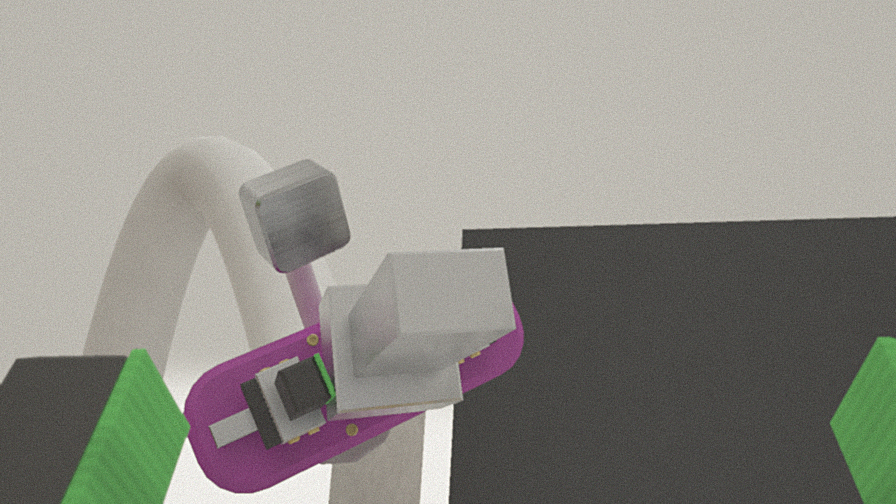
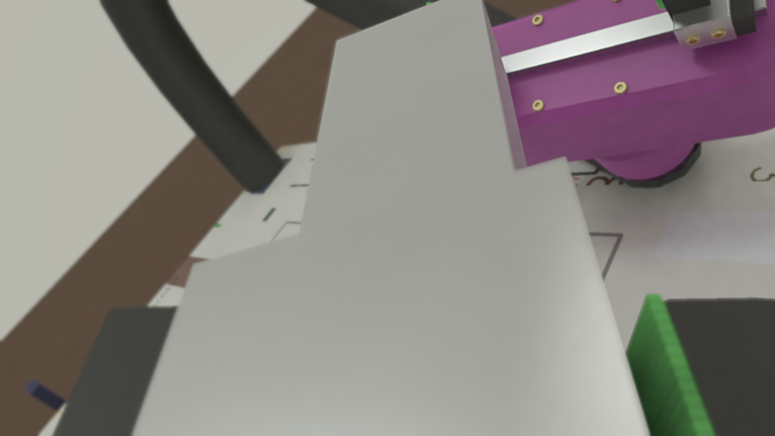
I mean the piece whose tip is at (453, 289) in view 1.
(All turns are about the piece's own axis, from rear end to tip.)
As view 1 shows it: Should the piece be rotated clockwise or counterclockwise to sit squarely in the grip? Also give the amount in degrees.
19 degrees counterclockwise
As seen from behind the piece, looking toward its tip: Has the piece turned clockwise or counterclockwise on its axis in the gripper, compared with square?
Counterclockwise
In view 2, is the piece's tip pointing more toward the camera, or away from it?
Away
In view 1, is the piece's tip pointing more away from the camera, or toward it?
Toward
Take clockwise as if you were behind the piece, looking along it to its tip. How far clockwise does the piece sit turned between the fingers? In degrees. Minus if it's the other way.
-19
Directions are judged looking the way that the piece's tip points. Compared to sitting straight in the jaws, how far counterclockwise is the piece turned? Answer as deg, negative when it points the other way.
19
